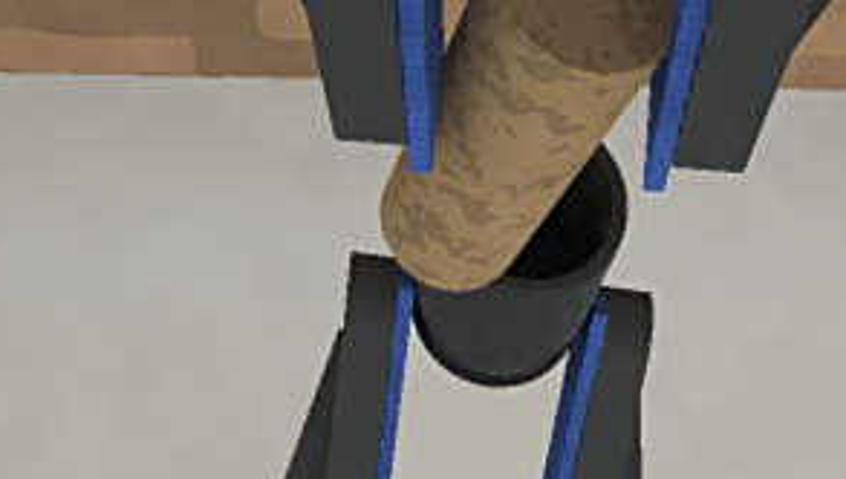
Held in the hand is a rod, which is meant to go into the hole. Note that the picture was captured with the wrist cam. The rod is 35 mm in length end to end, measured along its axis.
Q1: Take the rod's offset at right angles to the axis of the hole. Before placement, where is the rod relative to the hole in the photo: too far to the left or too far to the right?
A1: It's too far to the left.
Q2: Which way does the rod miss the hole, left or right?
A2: left
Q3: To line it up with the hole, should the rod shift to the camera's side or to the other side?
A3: the other side
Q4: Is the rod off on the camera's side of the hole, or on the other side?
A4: the camera's side
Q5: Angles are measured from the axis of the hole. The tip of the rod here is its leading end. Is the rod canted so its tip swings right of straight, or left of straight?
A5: Left
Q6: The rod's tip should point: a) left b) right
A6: b
